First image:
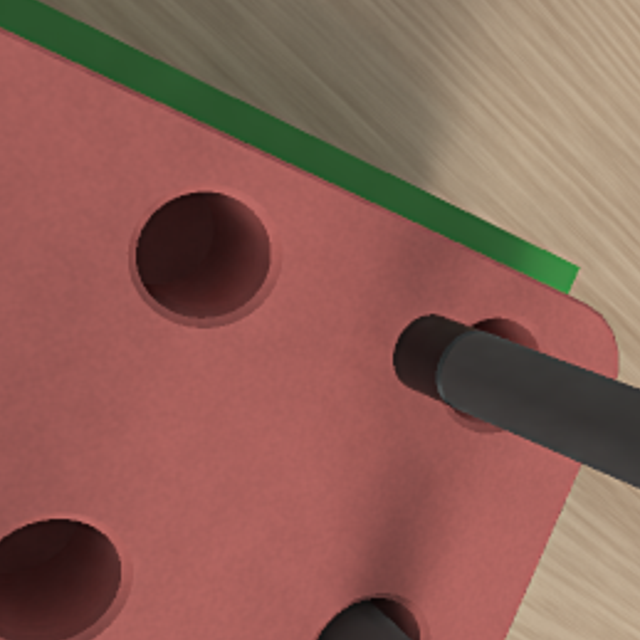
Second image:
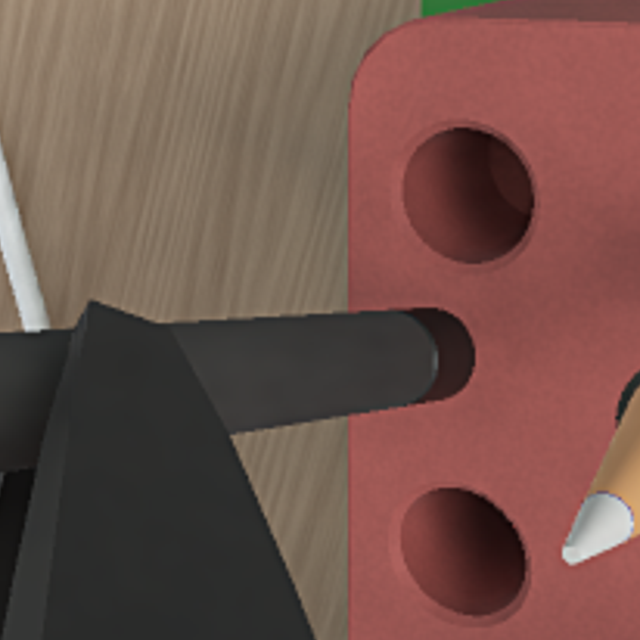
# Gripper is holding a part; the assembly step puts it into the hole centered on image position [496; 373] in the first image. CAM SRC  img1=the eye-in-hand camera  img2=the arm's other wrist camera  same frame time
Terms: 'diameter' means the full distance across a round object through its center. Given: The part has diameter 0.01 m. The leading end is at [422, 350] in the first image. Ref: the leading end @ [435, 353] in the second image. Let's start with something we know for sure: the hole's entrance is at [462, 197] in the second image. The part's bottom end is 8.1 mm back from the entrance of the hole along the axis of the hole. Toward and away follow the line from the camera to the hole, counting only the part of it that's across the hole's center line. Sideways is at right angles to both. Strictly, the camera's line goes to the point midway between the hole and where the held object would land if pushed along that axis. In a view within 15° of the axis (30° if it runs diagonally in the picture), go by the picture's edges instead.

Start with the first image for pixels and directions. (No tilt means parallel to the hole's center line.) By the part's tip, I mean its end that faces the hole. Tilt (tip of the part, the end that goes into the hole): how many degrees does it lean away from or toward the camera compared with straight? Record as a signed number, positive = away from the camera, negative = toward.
-11.6°

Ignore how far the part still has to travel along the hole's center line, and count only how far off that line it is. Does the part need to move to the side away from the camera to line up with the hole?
Yes

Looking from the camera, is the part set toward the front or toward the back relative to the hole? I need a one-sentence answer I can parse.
It is set toward the front.

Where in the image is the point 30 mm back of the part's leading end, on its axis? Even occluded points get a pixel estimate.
[579, 413]

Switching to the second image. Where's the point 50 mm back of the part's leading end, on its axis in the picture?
[172, 382]

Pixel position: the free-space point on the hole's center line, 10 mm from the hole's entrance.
[424, 214]

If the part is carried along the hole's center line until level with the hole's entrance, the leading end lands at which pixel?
[466, 335]

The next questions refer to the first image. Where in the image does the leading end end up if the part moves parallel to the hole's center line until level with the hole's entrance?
[397, 338]

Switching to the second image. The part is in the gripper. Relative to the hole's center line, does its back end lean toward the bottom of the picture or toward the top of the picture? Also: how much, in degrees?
up, 10.9°

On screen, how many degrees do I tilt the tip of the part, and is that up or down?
10.9°, up

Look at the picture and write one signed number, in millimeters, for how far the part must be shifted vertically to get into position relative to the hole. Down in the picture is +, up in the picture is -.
-13 mm
